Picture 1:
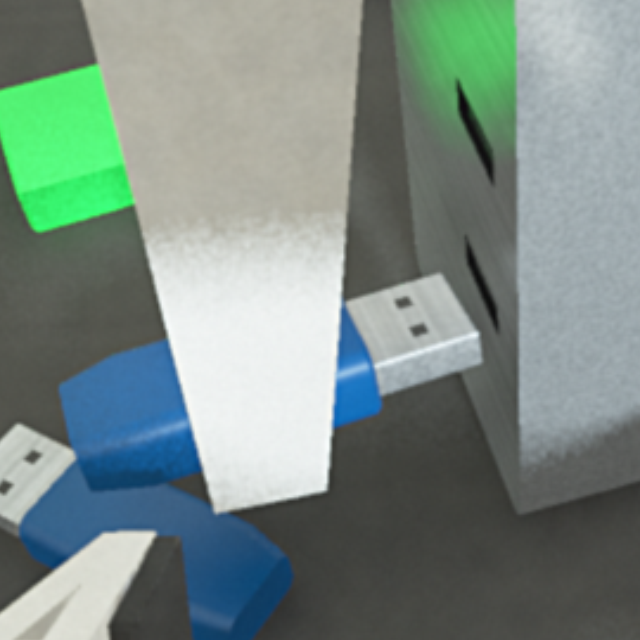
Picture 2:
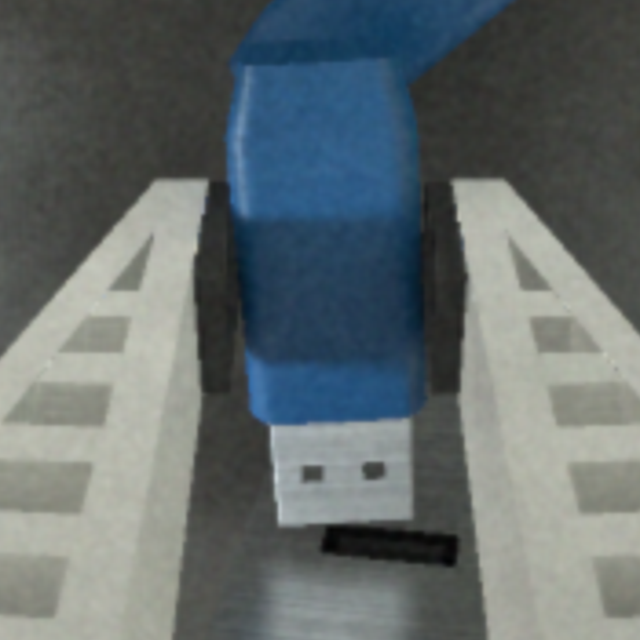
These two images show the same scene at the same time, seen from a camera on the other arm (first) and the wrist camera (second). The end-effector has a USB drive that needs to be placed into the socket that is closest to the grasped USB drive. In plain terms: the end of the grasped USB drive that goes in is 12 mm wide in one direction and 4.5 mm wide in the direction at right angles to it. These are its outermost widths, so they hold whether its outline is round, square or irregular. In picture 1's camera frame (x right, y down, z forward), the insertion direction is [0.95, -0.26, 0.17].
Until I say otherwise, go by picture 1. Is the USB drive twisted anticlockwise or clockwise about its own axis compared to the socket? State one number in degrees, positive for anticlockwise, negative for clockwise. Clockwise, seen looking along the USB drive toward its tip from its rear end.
+9

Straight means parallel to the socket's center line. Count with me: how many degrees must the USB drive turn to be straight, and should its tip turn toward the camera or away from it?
3 degrees, toward the camera.

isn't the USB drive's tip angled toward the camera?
no

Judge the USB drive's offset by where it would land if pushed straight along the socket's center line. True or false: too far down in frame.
True

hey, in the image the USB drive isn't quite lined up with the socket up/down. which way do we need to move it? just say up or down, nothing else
up

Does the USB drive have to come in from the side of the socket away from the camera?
No

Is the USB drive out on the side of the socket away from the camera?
No

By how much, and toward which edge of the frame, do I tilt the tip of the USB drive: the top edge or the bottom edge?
3° toward the bottom edge

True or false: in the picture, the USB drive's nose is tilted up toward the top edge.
True
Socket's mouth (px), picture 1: (481, 284)
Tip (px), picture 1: (461, 316)
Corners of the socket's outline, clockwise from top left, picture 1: (464, 232), (498, 308), (498, 338), (466, 262)
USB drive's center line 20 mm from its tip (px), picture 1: (288, 371)
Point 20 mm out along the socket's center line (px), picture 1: (309, 327)
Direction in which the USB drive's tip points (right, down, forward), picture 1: [0.93, -0.31, 0.22]
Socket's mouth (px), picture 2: (390, 544)
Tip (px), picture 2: (346, 509)
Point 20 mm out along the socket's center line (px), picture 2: (399, 358)
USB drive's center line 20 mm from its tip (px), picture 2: (333, 316)
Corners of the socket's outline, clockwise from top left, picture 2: (327, 522), (460, 535), (456, 567), (318, 553)
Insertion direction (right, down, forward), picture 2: [-0.02, 0.96, 0.29]
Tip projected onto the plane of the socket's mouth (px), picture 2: (345, 540)
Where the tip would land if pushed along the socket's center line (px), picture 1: (492, 309)

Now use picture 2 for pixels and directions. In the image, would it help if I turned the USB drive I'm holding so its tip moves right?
No

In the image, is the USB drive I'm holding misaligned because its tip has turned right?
Yes
